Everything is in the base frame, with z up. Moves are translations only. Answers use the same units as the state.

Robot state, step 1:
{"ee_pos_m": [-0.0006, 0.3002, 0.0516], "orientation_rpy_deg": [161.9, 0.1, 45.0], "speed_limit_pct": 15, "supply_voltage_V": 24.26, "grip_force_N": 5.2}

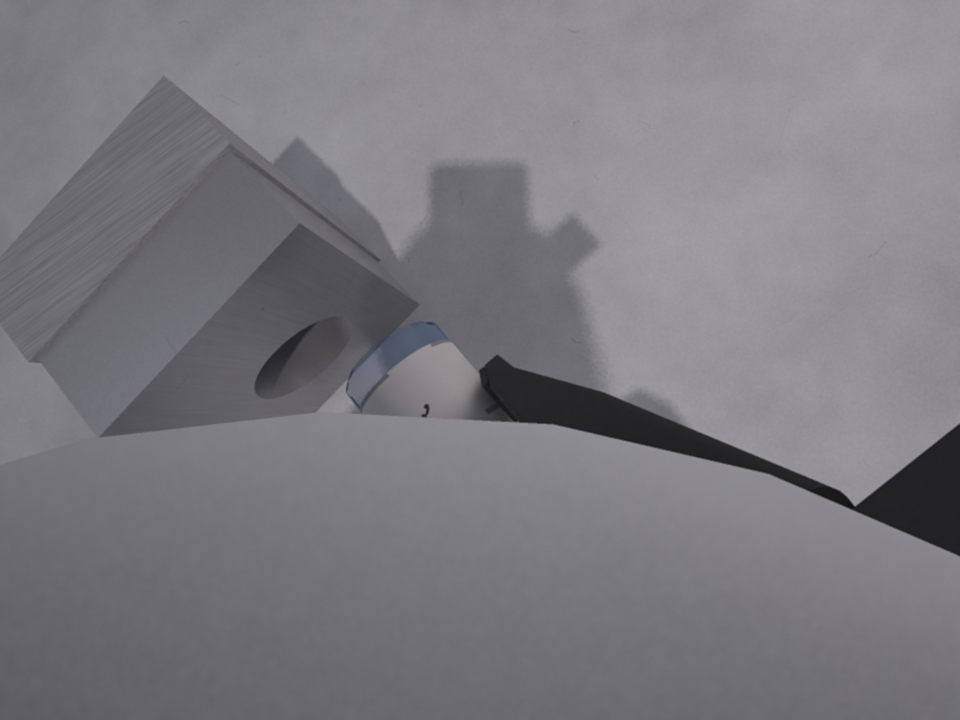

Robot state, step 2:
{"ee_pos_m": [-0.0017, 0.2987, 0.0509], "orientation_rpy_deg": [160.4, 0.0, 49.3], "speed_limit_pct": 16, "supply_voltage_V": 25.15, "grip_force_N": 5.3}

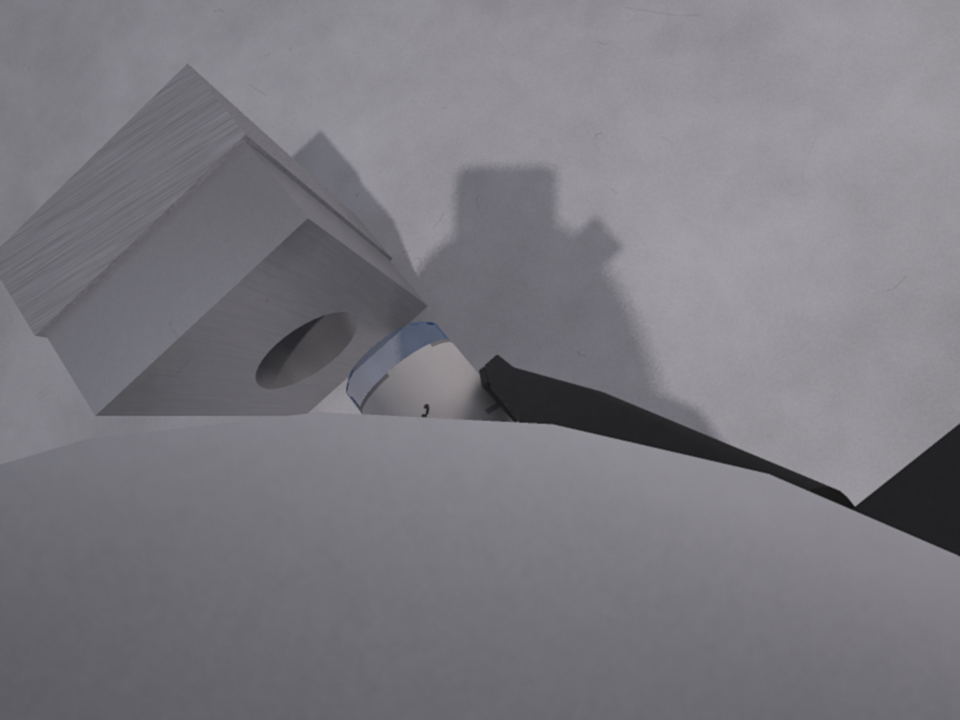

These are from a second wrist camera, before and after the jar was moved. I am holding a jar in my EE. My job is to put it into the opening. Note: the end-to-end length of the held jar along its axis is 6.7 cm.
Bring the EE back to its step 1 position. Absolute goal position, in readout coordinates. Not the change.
[-0.0006, 0.3002, 0.0516]
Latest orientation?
[160.4, 0.0, 49.3]
